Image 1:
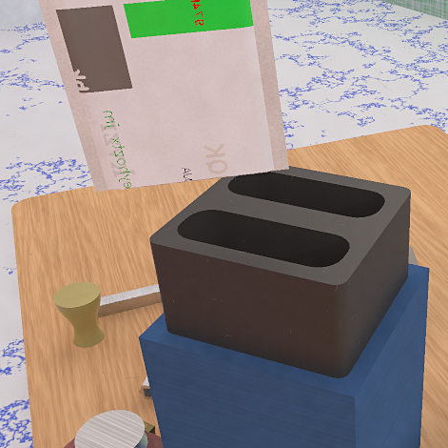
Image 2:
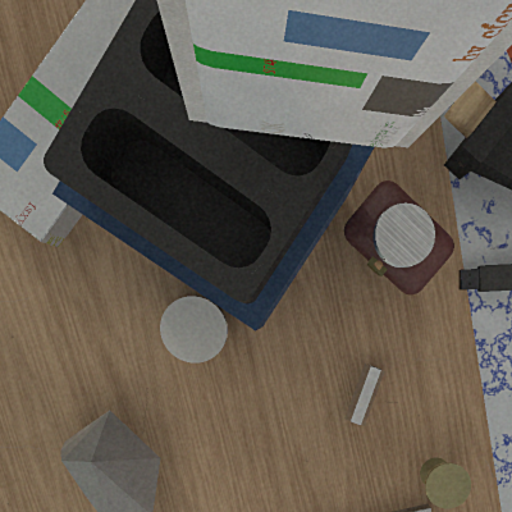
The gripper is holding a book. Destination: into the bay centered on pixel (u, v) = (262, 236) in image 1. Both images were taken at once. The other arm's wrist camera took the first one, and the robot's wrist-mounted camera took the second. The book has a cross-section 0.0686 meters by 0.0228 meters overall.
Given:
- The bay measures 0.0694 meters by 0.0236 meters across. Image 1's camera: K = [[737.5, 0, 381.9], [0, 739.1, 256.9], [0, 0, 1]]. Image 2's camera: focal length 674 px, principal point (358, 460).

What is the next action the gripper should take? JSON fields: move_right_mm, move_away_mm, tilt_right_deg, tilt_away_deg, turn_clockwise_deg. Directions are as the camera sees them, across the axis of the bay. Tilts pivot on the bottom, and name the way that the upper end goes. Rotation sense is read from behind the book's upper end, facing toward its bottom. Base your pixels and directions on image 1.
{"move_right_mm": 21.9, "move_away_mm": -8.3, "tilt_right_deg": 3, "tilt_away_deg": 0, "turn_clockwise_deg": 30}
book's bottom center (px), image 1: (193, 167)
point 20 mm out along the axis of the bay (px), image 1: (257, 190)
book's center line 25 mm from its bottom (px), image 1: (179, 102)
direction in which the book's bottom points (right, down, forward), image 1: [0.05, 0.83, 0.56]
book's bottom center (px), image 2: (305, 98)
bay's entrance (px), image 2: (237, 94)
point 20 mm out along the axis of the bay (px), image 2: (233, 73)
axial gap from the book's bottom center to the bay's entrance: 27.9 mm
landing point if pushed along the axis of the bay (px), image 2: (302, 123)
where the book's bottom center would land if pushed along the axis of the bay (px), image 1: (203, 232)
